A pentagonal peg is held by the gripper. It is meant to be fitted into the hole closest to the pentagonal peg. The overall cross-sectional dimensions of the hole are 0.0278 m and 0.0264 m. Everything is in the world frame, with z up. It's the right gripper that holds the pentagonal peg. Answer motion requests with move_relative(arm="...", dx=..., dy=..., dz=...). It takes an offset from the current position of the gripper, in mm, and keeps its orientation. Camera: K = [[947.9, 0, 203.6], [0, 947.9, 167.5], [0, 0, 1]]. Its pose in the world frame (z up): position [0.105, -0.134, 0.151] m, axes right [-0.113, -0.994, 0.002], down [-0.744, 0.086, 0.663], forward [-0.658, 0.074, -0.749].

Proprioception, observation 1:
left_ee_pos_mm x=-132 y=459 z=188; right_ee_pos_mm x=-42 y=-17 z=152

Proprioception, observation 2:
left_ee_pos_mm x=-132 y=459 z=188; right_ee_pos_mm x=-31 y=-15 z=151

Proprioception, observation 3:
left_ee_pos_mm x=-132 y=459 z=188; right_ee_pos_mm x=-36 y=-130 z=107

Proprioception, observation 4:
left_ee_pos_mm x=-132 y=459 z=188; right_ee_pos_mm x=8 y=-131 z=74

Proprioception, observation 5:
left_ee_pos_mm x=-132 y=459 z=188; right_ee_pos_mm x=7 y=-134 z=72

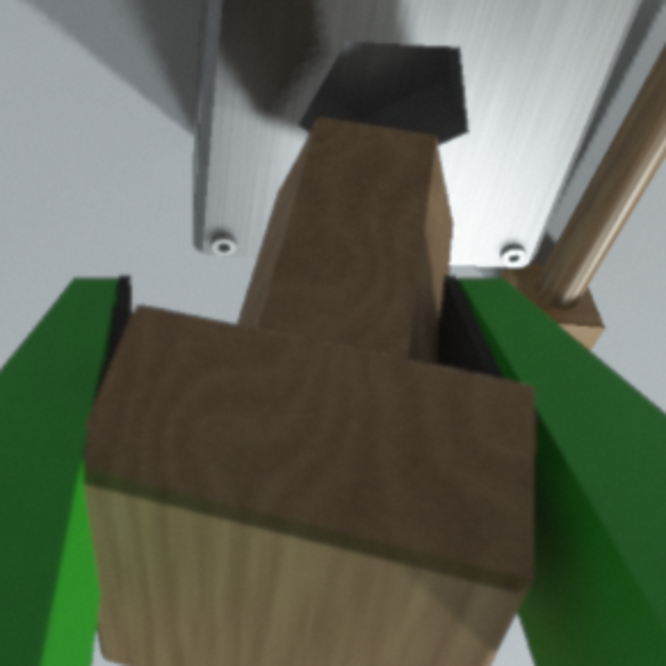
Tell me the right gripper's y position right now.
-134
